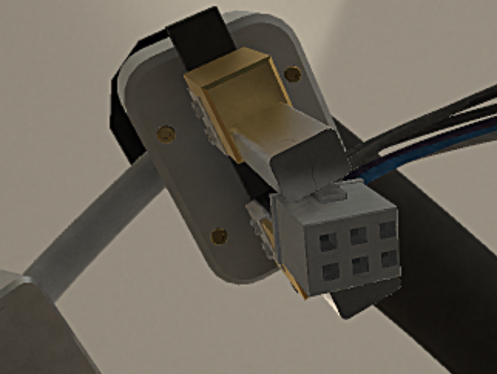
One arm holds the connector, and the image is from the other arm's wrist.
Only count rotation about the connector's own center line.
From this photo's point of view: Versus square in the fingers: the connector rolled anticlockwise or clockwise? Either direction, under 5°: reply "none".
Clockwise
